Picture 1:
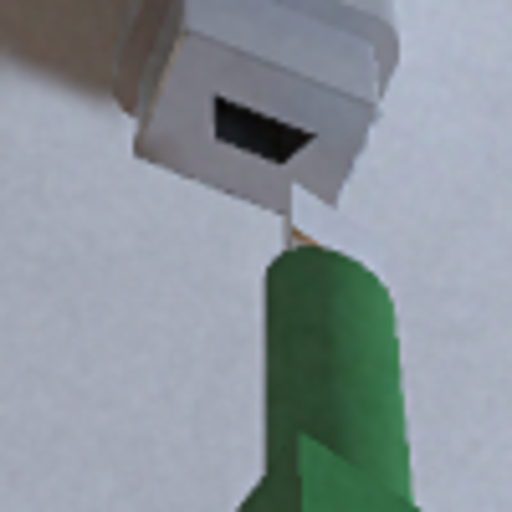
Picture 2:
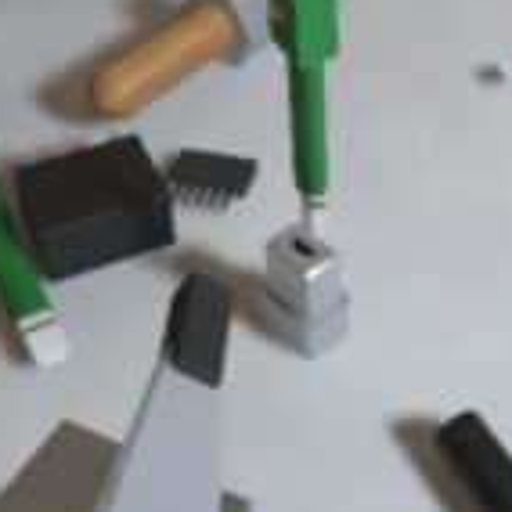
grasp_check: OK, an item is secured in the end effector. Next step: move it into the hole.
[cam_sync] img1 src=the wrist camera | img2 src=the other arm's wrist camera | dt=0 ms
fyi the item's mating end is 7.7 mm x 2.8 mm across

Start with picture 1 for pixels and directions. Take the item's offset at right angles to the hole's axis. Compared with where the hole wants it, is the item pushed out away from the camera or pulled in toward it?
Pushed out
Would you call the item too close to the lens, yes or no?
No
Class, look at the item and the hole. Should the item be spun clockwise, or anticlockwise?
anticlockwise
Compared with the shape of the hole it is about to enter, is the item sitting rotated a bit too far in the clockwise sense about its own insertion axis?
Yes
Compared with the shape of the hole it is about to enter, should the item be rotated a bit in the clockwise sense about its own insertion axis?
No
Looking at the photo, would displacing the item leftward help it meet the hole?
Yes
